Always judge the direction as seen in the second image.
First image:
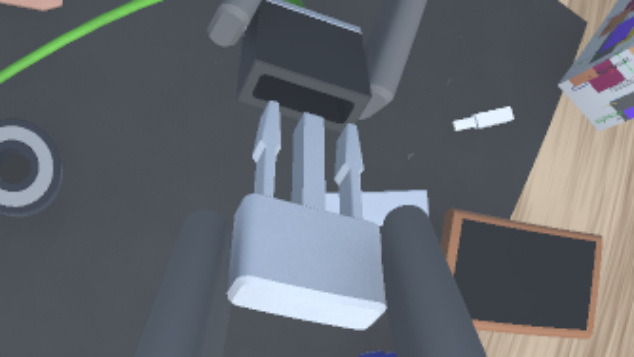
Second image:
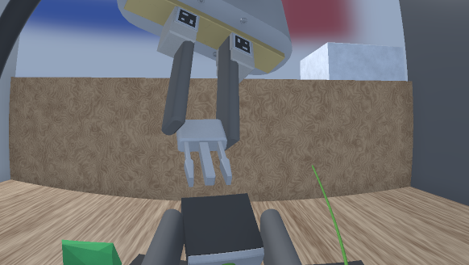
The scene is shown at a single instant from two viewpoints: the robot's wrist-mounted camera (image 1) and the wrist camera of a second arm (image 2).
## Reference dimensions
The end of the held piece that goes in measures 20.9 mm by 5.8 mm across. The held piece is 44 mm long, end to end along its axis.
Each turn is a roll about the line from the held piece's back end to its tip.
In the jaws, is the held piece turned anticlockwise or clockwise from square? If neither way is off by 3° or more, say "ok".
anticlockwise

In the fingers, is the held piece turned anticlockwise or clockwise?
anticlockwise
